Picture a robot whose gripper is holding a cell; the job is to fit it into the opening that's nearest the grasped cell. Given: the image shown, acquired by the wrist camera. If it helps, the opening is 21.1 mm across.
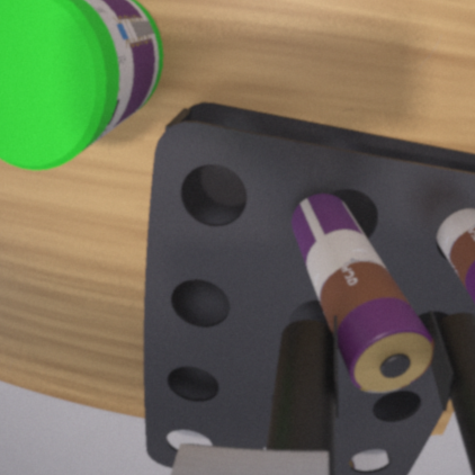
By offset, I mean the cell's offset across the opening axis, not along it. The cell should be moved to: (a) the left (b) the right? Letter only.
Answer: b
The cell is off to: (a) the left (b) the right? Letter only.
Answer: a
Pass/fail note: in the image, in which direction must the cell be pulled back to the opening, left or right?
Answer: Right
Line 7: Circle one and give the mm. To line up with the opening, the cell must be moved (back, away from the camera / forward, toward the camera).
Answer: Back, away from the camera, 2.5 mm
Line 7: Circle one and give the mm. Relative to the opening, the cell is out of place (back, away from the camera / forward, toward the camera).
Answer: Forward, toward the camera, 2.5 mm
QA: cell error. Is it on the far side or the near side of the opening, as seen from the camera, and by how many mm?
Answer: Near side, 2.5 mm
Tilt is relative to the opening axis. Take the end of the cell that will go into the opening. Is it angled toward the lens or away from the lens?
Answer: Toward the lens
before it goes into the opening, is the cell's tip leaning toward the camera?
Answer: yes
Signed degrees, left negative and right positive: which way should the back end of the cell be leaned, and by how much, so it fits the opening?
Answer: -9°
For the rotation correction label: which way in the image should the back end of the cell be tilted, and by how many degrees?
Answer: Left, 9°
